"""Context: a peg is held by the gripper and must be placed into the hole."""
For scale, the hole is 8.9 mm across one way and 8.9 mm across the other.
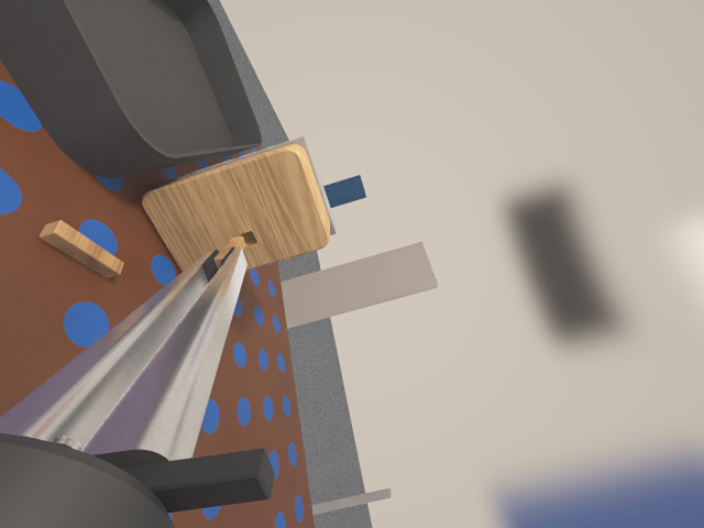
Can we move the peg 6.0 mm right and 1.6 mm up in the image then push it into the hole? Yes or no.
No. Roll the peg 8° counterclockwise, as seen from its back end. Then make that move, and guide it straight in.
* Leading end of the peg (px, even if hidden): (238, 242)
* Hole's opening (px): (248, 238)
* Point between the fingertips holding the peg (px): (228, 257)
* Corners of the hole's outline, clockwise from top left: (239, 234), (252, 230), (257, 242), (245, 246)
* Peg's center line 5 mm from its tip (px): (236, 245)
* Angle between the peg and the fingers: 0°
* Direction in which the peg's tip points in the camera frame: [-0.05, -0.43, 0.90]
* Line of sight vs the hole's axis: 26°
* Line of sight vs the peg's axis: 27°
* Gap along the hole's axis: 1.9 mm
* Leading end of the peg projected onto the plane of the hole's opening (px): (239, 241)
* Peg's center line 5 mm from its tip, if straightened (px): (236, 245)
